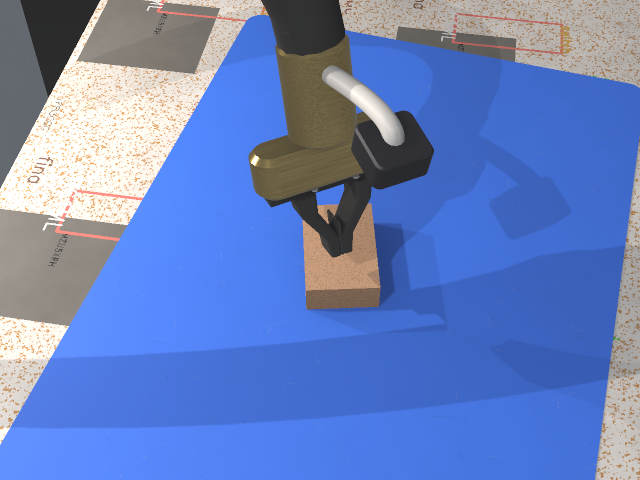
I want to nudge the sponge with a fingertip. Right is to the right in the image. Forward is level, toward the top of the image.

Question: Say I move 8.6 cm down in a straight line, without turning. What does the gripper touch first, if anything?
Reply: The sponge
